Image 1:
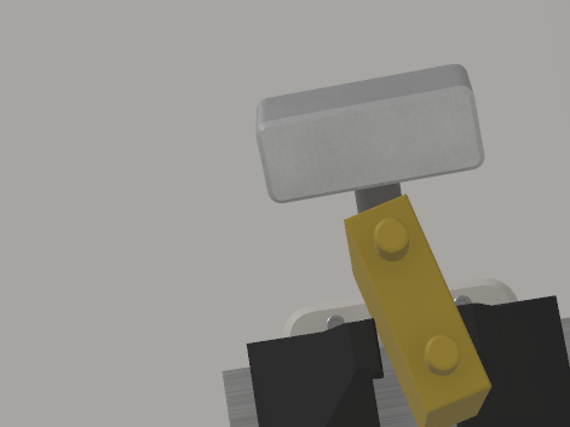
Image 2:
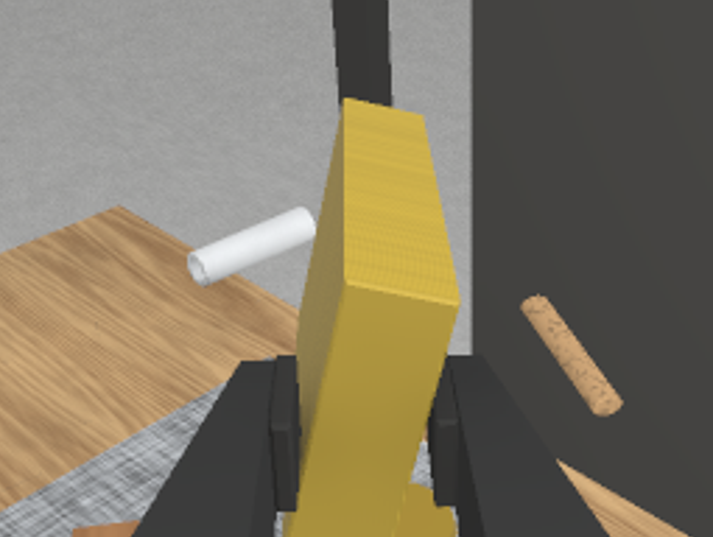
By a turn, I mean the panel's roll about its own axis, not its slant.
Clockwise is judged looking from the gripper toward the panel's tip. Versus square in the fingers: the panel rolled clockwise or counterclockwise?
Clockwise
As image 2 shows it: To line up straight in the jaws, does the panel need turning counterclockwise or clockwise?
Counterclockwise
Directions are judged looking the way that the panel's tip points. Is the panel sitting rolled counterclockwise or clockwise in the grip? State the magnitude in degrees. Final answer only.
Clockwise, 14°
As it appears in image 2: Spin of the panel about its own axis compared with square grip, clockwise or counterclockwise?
Clockwise
